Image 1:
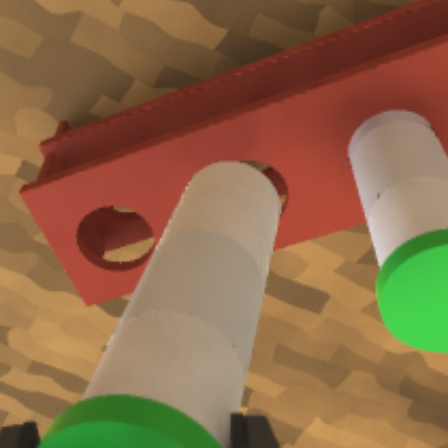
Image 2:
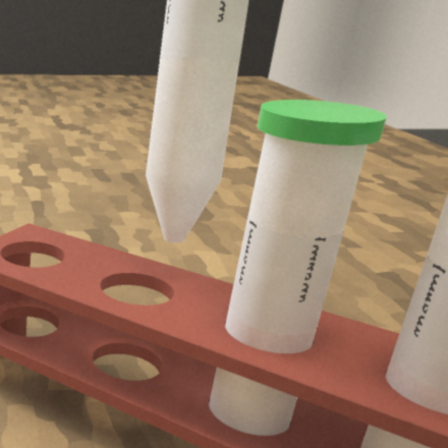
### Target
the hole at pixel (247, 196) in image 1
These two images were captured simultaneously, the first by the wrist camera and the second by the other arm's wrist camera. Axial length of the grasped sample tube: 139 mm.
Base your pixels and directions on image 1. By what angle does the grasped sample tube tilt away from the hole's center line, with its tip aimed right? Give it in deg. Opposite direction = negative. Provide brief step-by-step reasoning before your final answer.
Tip at (242,173)
50 mm back along its center line: (217,246)
If it were straight, that would be at (246,270)
The difference has a component of 27.7 px left
At about 3.85 px/mm, that's 27.7 / 3.85 = 7.2 mm
Its rear end leans asin(7.2 / 50) = 8° that way, so its tip points right
Answer: 8

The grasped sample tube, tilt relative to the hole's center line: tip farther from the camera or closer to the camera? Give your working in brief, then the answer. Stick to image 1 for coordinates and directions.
Tip at (242,173)
50 mm back along its center line: (217,246)
If it were straight, that would be at (246,270)
The difference has a component of 21.9 px closer to the camera
At about 3.12 px/mm, that's 21.9 / 3.12 = 7.0 mm
Its rear end leans asin(7.0 / 50) = 8° that way, so its tip points farther from the camera
Answer: Farther

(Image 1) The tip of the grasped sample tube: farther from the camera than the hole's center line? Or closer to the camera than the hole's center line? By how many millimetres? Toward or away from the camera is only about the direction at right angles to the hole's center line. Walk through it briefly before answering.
Image 1: tip at (242,173), hole at (247,196)
Image 2: tip at (173,241), hole at (136,288)
Let g be the gap along the axis, d the offset away from image 1's camera, and s the offset to the right in image 1
s ≈ -1.1 mm
In image 1 it looks -7.4 mm out along the axis: 0.53 g + 0.85 d = -7.4
In image 2 it looks 20.6 mm out along the axis: 0.9 g - 0.32 d - 0.29 s = 20.6
Solving: g = 15.9 mm, d = -18.6 mm
Answer: Closer, 18.6 mm
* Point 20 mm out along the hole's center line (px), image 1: (248,229)
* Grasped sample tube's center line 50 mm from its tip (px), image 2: (191,113)
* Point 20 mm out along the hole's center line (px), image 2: (143,241)
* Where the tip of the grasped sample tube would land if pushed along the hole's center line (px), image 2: (168,277)
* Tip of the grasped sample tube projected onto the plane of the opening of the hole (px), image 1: (241,149)
